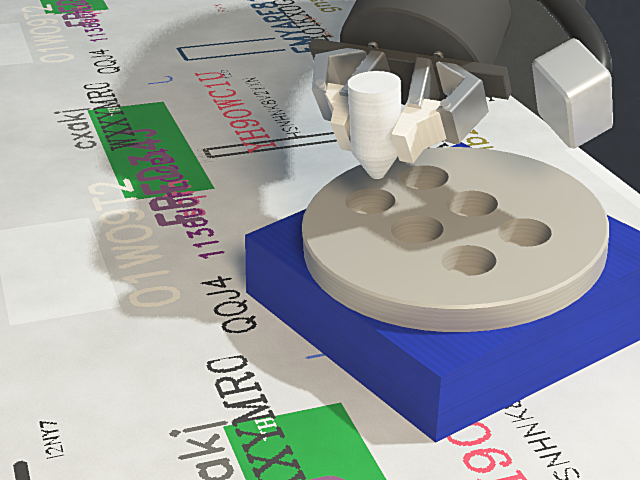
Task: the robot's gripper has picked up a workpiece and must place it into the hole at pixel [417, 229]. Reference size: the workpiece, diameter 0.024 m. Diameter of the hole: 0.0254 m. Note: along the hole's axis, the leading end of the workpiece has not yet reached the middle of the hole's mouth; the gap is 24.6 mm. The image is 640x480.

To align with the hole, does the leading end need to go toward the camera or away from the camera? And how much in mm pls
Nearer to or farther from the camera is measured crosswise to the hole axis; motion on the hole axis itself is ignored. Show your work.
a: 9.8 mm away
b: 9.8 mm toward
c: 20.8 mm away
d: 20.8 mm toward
Leading end at [377, 175], hole at [417, 229]
Gap along the axis ≈ 24.6 mm
Pushed straight in, it lands at [378, 219]
Its miss has a component of 10.6 px away from the camera
Scale that way ≈ 1.08 px/mm
Offset = 10.6 / 1.08 = 9.8 mm
Final answer: b
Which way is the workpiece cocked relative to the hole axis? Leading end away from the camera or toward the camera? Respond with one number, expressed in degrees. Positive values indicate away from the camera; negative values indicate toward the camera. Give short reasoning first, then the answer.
If it were straight, the workpiece would be seen about 61° from end-on
It's seen about 61° from end-on
Its tail end leans 61 - 61 = 0°
Final answer: 0
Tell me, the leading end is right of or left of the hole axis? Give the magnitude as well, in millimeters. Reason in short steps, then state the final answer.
Leading end at [377, 175], hole at [417, 229]
Gap along the axis ≈ 24.6 mm
Pushed straight in, it lands at [378, 219]
Its miss has a component of 38.0 px left
Scale that way ≈ 2.06 px/mm
Offset = 38.0 / 2.06 = 18.4 mm
Final answer: Left, 18.4 mm
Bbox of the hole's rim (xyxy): [390, 215, 443, 243]
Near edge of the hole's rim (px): [417, 243]
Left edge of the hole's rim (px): [390, 229]
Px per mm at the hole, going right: 2.1
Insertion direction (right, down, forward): [0.06, 0.84, 0.53]
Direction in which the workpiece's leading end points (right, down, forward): [0.06, 0.84, 0.53]
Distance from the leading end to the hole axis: 20.9 mm
